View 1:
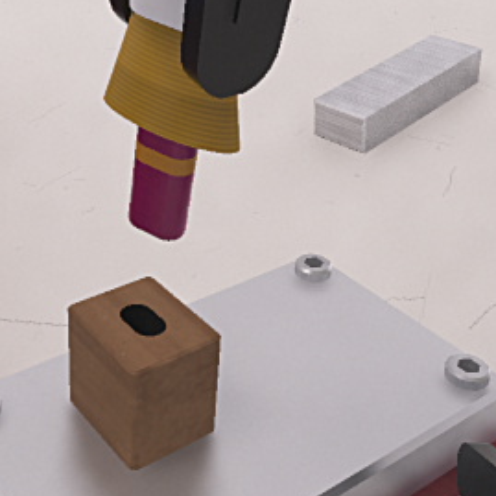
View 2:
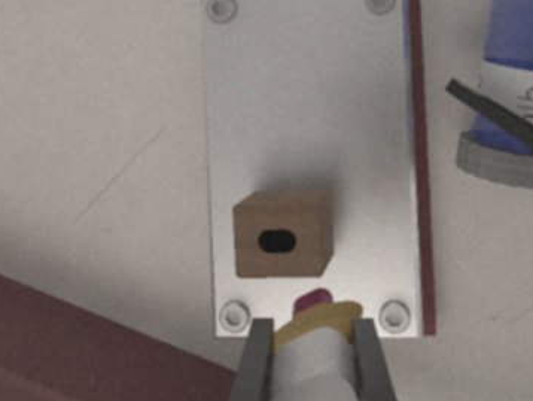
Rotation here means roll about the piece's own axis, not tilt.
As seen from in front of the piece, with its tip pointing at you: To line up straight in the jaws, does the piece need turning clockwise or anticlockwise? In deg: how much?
26° anticlockwise
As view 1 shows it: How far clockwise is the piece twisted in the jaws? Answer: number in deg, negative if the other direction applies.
-26
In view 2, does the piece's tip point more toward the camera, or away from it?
Away
